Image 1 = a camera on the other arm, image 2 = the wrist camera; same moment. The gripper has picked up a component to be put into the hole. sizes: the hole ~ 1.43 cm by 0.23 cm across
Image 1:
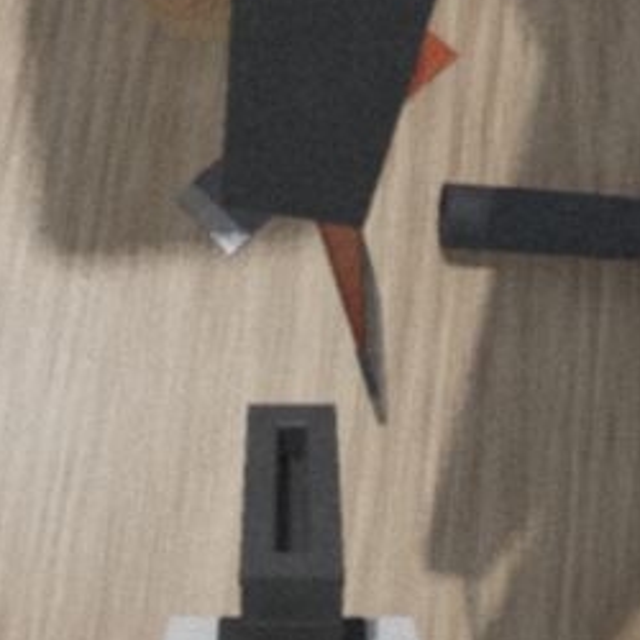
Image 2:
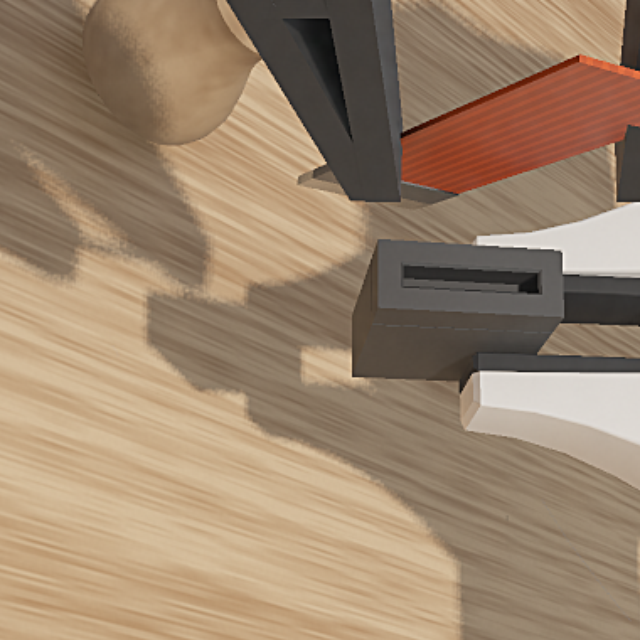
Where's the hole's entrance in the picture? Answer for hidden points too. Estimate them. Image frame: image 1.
(291, 482)
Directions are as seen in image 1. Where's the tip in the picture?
(379, 359)
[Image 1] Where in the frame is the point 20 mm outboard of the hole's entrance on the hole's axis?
(291, 256)
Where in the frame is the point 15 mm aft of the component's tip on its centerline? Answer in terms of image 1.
(345, 241)
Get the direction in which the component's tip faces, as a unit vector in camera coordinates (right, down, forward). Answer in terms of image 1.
[0.23, 0.54, 0.81]
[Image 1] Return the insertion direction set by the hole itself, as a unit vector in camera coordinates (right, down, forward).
[0.00, 0.78, 0.63]
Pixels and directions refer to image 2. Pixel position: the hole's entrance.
(472, 278)
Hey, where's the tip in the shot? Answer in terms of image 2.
(357, 193)
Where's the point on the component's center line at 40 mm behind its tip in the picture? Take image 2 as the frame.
(565, 114)
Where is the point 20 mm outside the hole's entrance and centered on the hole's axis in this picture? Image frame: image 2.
(514, 198)
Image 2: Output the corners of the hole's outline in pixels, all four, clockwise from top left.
(403, 264), (538, 272), (539, 292), (403, 284)
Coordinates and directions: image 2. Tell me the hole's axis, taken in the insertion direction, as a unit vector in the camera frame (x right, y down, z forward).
[-0.22, 0.23, 0.95]
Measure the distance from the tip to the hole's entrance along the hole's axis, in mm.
2.7 mm
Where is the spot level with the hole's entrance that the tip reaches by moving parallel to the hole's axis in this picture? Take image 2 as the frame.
(354, 204)
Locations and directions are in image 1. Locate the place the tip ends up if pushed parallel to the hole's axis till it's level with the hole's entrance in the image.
(378, 385)
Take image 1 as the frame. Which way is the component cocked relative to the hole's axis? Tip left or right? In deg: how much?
right, 12°
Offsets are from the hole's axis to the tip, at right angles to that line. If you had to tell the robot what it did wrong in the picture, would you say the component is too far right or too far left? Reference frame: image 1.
I'd say it's too far right.
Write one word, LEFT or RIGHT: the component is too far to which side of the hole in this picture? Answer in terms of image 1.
RIGHT
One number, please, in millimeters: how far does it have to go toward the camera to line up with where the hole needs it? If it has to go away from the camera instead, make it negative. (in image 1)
+12.6 mm
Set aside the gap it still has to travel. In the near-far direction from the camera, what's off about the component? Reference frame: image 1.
It's too far from the camera.
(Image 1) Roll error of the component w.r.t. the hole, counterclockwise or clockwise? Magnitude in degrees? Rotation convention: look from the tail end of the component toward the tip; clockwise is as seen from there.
clockwise, 2°
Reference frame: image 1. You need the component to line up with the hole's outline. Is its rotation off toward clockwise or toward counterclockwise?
It's off toward clockwise.
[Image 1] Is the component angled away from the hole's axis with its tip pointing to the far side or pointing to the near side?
far side
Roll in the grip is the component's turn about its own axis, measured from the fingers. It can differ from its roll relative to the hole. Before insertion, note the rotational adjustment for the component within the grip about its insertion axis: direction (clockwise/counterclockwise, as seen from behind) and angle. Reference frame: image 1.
Counterclockwise, 6°
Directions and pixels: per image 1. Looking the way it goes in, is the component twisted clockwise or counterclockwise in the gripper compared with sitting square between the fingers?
It's twisted clockwise in the gripper.
